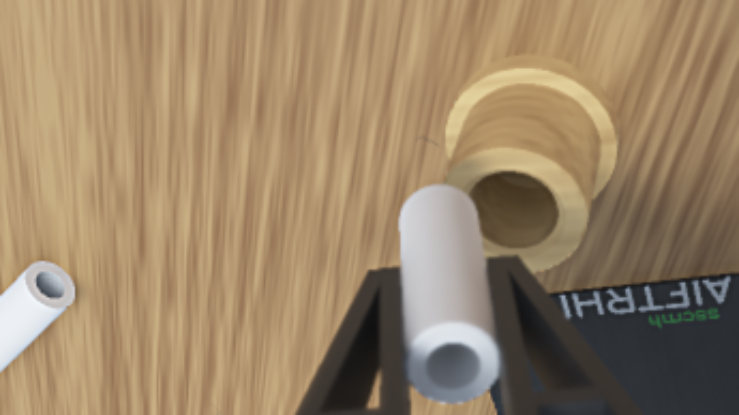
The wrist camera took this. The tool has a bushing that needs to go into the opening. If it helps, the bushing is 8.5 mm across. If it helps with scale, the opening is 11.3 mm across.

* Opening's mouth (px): [511, 215]
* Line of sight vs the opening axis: 37°
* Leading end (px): [438, 221]
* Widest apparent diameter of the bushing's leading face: 78 px
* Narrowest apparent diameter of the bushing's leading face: 71 px
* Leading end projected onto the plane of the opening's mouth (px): [462, 151]
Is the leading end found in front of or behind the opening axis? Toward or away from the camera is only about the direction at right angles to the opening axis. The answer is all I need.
In front
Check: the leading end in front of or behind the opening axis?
In front
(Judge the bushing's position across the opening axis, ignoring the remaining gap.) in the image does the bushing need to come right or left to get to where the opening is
right
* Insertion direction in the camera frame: [0.21, -0.69, 0.69]
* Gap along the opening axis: 13.8 mm
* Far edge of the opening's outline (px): [499, 250]
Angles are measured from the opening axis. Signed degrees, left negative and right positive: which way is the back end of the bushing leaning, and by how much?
+11°
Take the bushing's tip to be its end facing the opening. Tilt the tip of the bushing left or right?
Right
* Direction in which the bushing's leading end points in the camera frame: [-0.03, -0.56, 0.83]
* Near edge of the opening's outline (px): [523, 178]
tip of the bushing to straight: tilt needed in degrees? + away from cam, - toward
-14°
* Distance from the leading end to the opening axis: 10.2 mm
